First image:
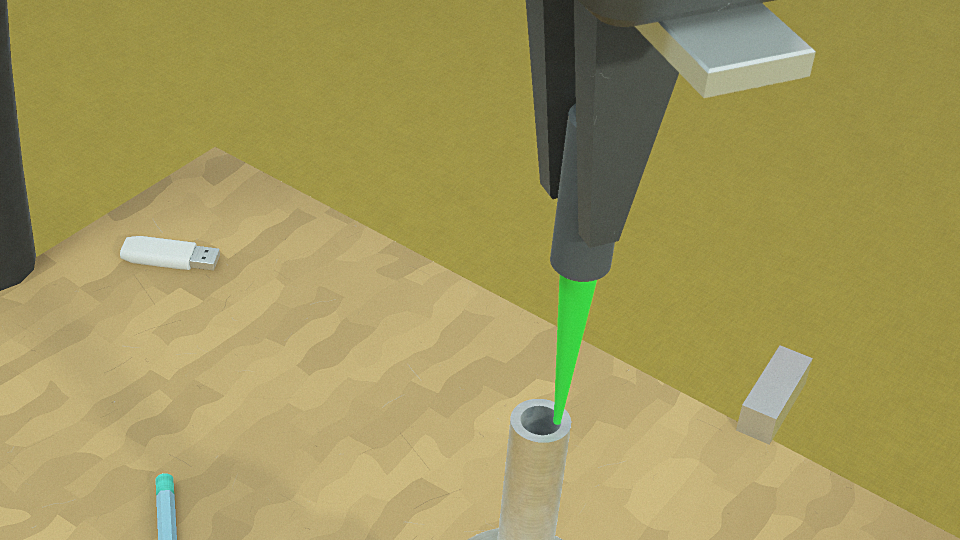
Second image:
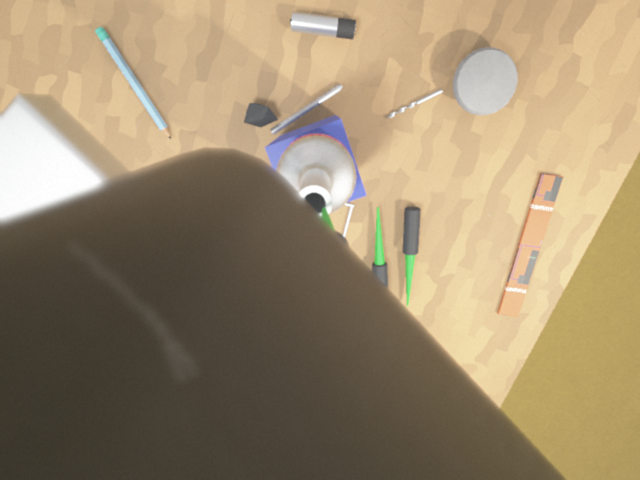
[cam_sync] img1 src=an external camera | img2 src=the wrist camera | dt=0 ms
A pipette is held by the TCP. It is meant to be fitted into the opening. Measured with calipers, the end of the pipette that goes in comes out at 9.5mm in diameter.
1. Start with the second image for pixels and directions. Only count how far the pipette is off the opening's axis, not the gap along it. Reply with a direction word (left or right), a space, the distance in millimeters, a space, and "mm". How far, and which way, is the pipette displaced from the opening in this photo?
right 5 mm
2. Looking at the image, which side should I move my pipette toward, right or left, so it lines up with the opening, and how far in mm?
Left, 5 mm
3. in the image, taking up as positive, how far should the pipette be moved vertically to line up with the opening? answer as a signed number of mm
+2 mm
